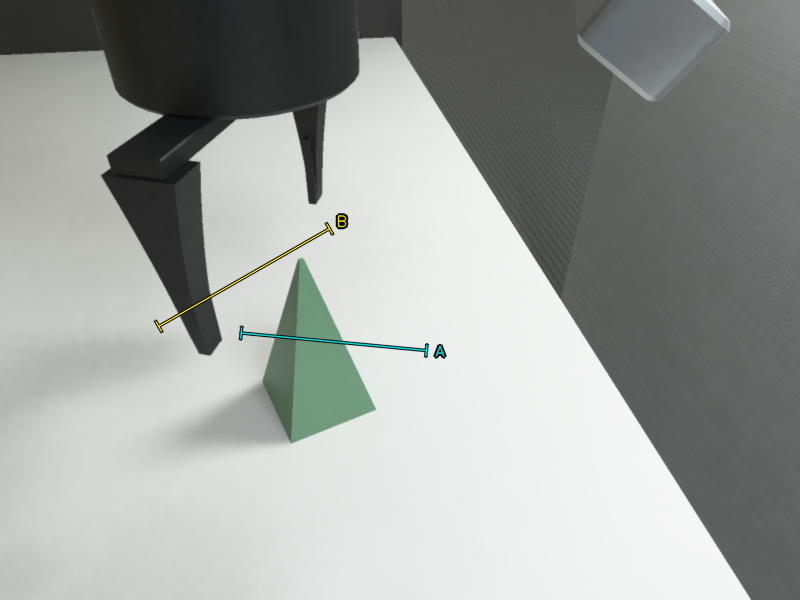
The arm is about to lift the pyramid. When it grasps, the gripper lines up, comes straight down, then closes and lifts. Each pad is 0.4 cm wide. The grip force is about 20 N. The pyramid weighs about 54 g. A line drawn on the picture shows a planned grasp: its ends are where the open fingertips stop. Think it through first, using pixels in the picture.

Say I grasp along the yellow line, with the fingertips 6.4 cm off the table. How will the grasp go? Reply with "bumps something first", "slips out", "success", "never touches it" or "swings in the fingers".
Open fingertips: [158, 326] and [329, 228]
Way in: clear.
Between the pads: nothing. They close 2.3 cm to the side of it.
Answer: never touches it
